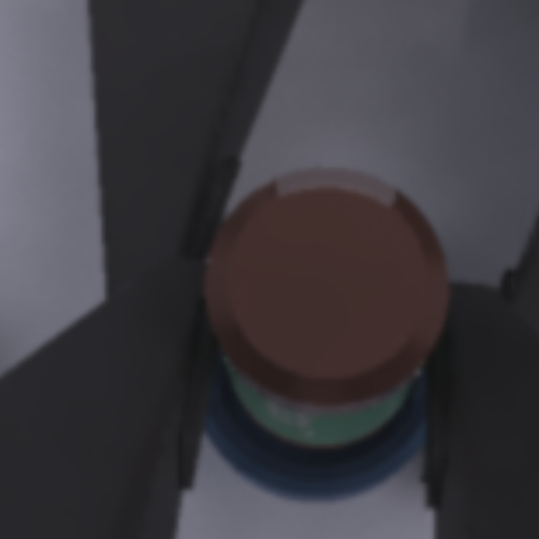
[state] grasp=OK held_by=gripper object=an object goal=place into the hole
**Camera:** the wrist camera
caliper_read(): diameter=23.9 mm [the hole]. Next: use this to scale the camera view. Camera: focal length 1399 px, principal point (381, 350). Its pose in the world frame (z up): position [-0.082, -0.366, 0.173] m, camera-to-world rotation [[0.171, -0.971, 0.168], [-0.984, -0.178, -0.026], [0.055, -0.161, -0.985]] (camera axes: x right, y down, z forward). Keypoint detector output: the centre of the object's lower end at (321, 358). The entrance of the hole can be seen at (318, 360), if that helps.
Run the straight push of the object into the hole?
Yes. It's lined up and straight, so guide it straight in.

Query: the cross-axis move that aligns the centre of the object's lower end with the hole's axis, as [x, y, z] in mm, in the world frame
[-0.1, 0.3, 0.0]

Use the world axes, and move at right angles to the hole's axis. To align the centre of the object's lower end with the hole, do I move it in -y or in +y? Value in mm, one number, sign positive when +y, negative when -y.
0.3

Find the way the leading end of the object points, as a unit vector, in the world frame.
[0.00, 0.00, -1.00]

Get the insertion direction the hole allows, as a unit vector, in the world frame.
[0.00, 0.00, -1.00]

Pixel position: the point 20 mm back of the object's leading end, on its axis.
(324, 327)

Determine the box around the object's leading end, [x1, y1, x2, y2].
[249, 287, 394, 430]

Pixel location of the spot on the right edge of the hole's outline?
(423, 361)

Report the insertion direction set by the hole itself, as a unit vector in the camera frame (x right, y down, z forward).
[-0.06, 0.16, 0.99]

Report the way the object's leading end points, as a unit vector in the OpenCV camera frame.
[-0.05, 0.16, 0.99]

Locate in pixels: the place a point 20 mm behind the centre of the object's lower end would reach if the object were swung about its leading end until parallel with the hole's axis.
(324, 327)

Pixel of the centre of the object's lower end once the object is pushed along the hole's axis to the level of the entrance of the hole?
(321, 360)

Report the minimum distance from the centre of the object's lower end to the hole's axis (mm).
0.3
